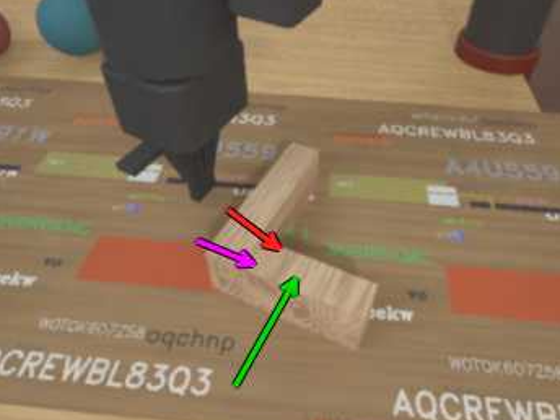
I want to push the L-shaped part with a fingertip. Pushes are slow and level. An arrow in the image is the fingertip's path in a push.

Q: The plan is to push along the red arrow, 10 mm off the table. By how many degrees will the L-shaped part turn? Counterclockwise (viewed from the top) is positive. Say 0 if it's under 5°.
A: 0
